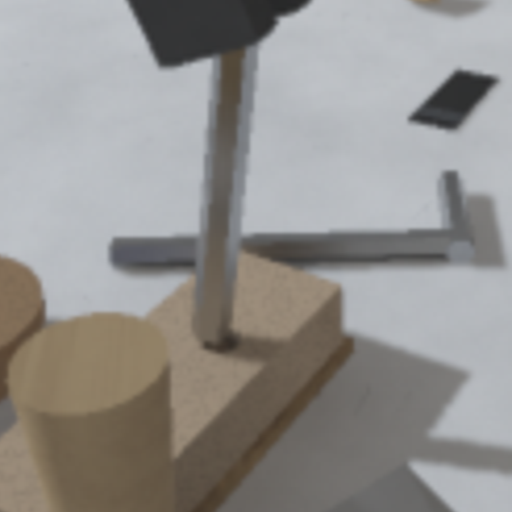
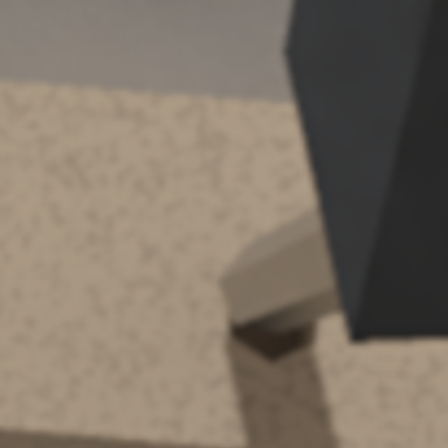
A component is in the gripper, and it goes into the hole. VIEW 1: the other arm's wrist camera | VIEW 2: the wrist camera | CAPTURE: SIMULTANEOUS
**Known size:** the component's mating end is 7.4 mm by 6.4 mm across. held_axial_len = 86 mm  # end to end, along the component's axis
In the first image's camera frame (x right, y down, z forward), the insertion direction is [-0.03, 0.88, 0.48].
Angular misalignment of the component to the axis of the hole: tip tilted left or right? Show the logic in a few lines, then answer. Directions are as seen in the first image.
Tip at (210, 333)
50 mm back along its center line: (231, 98)
If it were straight, that would be at (186, 96)
The difference has a component of 44.8 px right
At about 6.16 px/mm, that's 44.8 / 6.16 = 7.3 mm
Its top leans asin(7.3 / 50) = 8° that way, so its tip points left
Answer: Left
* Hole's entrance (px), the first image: (221, 340)
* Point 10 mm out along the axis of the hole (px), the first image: (217, 298)
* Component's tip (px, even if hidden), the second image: (261, 289)
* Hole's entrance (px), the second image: (273, 313)
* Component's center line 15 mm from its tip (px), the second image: (304, 270)
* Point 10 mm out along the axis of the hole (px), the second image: (292, 285)
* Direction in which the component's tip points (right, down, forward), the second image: [-0.03, 0.17, 0.99]
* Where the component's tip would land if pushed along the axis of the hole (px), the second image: (257, 295)
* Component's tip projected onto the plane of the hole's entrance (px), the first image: (211, 342)
